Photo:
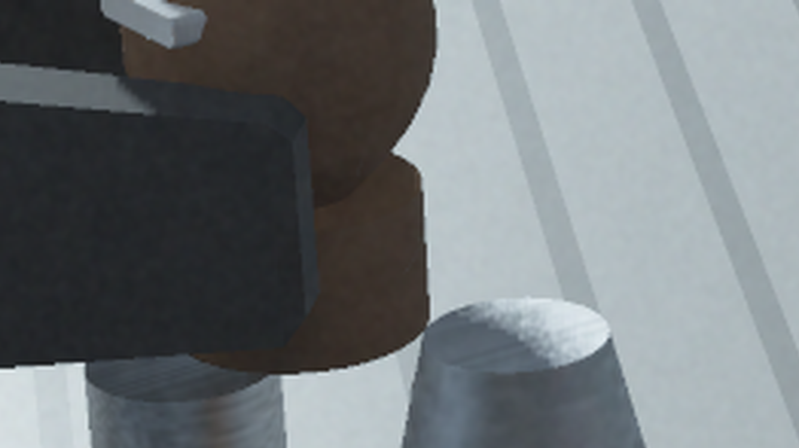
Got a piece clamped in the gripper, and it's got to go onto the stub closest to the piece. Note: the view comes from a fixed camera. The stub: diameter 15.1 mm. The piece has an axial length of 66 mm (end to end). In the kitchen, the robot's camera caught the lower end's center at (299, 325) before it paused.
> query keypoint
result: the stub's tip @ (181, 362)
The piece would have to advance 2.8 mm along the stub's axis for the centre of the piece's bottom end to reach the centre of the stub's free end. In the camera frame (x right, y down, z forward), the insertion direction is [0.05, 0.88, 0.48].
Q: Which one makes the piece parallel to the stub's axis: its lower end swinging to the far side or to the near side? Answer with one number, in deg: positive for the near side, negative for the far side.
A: -1
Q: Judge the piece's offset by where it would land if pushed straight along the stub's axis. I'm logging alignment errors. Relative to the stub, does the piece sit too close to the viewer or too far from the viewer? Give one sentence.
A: It sits too close to the viewer.
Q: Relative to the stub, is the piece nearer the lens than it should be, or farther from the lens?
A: Nearer
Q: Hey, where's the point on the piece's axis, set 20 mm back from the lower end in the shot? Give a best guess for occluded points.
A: (282, 77)
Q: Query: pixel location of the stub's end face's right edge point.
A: (279, 355)
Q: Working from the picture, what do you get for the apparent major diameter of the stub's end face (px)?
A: 196 px
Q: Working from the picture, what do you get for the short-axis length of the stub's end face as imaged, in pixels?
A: 78 px
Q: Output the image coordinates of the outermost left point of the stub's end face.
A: (83, 369)
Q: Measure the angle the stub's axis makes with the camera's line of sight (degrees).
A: 67°
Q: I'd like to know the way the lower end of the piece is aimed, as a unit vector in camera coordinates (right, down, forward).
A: [0.04, 0.88, 0.46]
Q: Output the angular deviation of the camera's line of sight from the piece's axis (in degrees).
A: 68°
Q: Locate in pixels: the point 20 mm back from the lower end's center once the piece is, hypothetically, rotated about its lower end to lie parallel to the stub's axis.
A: (281, 78)
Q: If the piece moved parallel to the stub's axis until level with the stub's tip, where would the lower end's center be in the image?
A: (302, 358)
